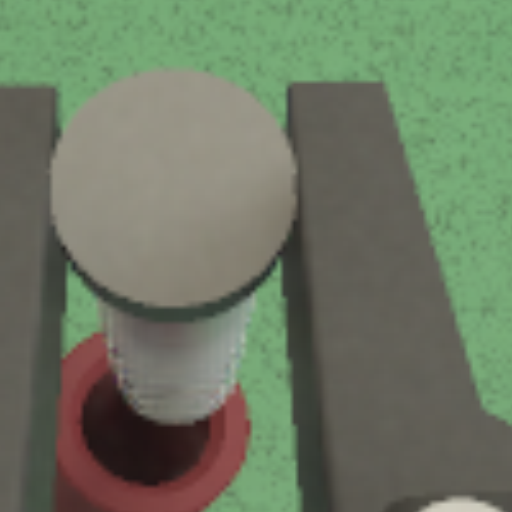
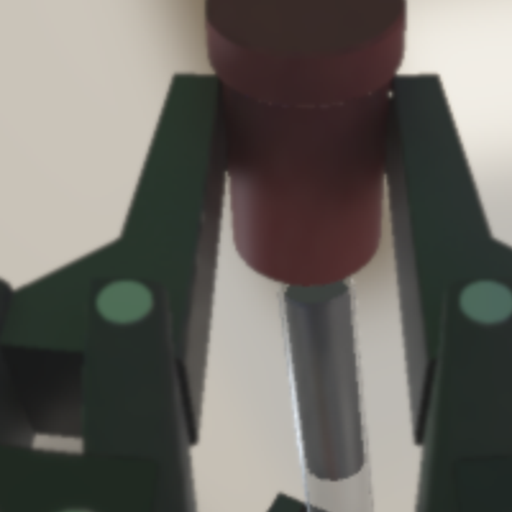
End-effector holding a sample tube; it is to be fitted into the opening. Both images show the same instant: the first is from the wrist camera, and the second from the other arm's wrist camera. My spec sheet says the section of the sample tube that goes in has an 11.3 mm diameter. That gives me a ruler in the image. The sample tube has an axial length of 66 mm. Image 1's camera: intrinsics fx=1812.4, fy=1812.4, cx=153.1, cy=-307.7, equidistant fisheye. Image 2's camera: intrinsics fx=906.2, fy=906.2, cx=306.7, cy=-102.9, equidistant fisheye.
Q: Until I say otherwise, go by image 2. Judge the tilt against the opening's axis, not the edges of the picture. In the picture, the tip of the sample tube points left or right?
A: left

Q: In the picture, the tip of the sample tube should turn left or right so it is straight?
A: right

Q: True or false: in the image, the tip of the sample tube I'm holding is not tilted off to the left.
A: False

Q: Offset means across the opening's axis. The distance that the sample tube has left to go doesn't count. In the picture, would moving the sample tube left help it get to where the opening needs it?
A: Yes

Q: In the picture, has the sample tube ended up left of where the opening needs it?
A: No

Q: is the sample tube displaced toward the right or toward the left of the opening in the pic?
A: toward the right

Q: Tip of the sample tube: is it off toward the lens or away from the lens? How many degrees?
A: Away from the lens, 16°

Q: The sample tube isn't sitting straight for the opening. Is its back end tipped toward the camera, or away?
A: Toward

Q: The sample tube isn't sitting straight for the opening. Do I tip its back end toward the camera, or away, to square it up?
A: Away

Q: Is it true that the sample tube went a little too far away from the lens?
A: Yes
